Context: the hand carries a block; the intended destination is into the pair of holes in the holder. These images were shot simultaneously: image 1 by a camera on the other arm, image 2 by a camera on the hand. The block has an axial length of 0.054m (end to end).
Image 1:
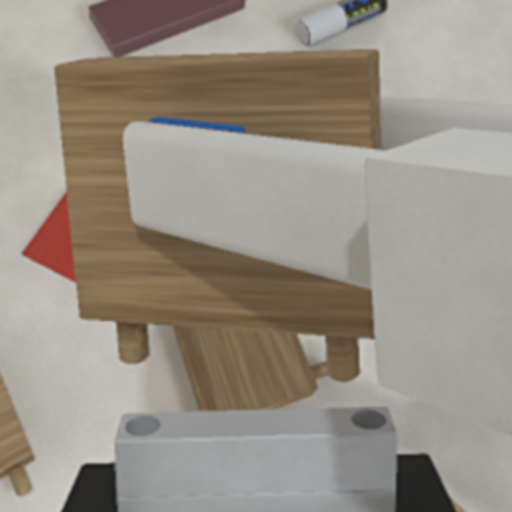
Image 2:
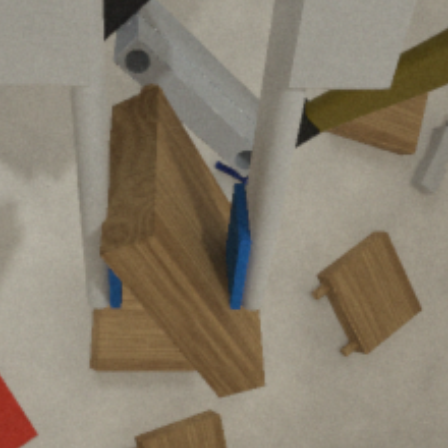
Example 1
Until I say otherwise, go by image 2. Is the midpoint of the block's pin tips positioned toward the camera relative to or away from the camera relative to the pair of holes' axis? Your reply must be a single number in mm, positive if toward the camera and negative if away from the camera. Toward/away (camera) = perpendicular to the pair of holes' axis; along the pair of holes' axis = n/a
-6.0
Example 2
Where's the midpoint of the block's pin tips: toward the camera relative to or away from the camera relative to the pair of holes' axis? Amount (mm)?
6.0 mm away
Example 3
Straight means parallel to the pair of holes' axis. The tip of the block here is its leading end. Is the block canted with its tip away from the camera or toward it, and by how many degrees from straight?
Tip toward the camera, 3°
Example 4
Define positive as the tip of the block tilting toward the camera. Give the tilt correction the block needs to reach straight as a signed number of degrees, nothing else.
-3
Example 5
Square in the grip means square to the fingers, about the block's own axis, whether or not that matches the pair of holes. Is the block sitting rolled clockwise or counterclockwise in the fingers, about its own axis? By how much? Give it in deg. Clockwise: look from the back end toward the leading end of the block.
29° counterclockwise
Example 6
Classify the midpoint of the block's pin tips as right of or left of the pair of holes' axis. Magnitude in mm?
1.4 mm left
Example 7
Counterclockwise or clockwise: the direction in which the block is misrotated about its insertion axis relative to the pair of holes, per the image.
clockwise
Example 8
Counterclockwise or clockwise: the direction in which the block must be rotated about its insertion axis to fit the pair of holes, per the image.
counterclockwise
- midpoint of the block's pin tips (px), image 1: [235, 366]
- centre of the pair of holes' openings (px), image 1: [256, 422]
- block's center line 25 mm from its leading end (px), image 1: [225, 227]
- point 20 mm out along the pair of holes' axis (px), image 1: [254, 311]
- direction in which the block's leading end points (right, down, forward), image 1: [0.06, 0.98, 0.16]
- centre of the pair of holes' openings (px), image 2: [194, 113]
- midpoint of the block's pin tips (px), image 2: [189, 153]
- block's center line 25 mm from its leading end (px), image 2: [189, 227]
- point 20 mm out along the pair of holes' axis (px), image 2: [195, 164]
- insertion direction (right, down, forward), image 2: [0.04, -0.76, 0.65]
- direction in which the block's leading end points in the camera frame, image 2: [0.03, -0.80, 0.60]
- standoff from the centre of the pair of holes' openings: 7.5 mm
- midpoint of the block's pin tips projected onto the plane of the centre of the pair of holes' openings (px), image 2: [189, 135]
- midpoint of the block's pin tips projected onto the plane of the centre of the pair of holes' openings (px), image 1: [236, 406]
